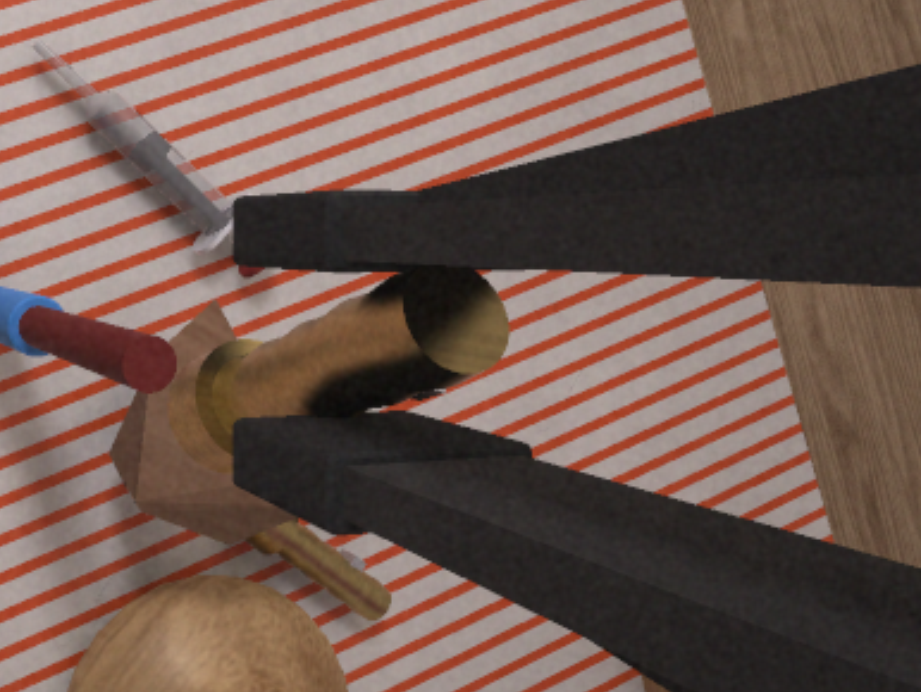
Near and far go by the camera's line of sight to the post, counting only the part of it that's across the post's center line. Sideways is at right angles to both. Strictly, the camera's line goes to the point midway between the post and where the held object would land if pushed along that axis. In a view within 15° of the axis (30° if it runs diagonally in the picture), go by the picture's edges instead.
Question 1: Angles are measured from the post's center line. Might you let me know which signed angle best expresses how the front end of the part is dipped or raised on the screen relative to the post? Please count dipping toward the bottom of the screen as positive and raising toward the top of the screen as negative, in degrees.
+19.1°
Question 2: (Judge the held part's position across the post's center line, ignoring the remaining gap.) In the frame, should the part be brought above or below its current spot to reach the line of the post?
Above
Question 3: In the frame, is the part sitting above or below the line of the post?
Below
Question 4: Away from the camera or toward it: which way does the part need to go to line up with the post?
toward
